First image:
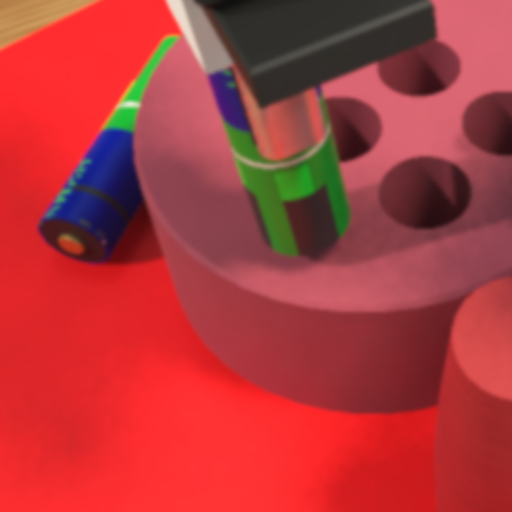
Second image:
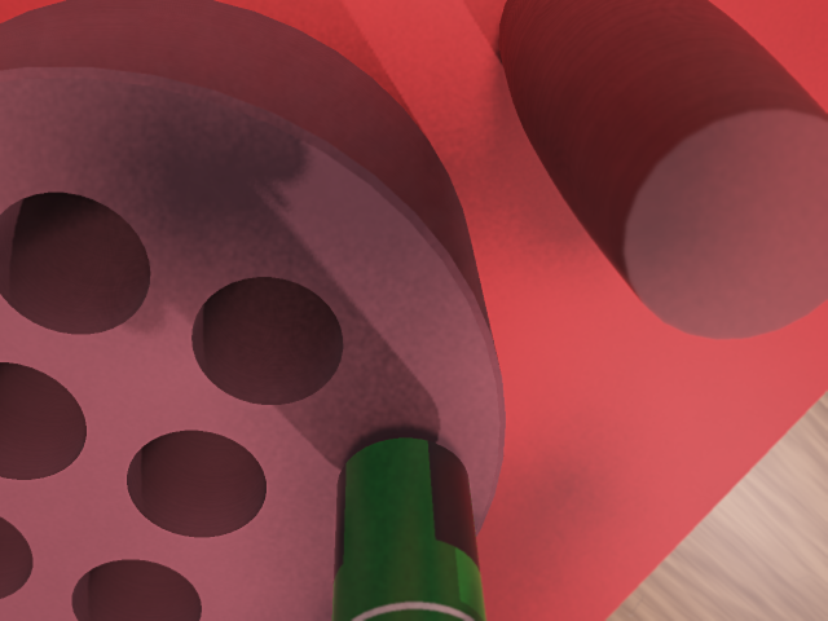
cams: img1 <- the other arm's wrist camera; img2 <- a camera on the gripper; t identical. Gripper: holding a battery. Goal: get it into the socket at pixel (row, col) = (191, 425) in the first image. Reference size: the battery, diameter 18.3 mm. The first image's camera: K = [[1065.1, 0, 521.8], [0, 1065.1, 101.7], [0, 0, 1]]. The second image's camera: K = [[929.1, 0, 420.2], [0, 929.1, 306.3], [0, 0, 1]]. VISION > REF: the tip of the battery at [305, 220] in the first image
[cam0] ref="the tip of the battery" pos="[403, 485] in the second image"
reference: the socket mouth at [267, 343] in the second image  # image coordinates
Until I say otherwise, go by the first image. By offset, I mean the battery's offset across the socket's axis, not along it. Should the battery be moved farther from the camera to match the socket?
Yes

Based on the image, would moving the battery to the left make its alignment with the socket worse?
Yes

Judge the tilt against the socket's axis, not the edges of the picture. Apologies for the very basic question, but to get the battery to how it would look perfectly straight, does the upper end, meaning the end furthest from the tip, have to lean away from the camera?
No

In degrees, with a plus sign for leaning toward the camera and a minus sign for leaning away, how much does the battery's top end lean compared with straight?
-2°

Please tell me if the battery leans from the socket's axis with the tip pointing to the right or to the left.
right

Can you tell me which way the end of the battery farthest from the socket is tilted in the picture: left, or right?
Left
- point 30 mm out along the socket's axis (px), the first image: [423, 96]
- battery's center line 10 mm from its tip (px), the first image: [296, 188]
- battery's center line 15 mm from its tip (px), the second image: [406, 571]
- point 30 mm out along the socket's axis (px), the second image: [241, 493]
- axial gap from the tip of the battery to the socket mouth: 6.0 mm
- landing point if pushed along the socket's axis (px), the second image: [401, 457]
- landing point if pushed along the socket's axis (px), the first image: [308, 237]
